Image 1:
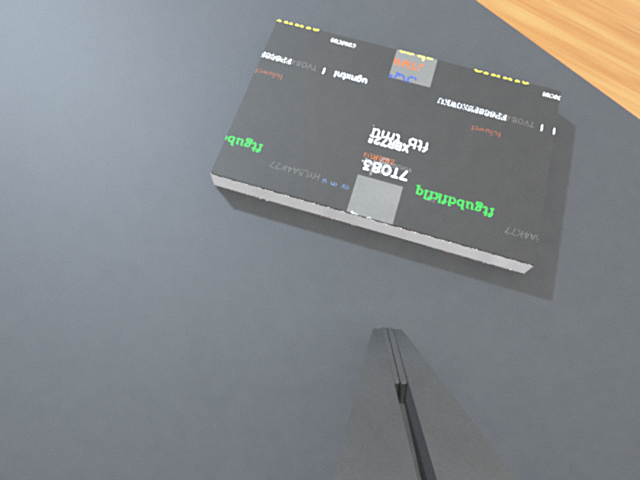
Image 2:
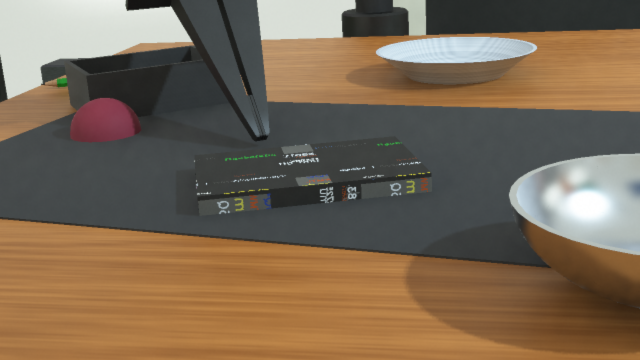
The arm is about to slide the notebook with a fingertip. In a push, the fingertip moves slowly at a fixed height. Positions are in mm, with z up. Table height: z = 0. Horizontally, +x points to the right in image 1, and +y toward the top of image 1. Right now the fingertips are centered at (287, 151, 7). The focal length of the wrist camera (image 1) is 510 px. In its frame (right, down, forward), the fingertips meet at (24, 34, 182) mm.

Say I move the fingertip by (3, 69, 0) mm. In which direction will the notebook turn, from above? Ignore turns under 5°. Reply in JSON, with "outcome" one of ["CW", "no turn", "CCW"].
{"outcome": "no turn"}

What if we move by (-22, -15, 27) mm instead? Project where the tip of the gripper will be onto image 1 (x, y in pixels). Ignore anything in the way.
(327, 369)
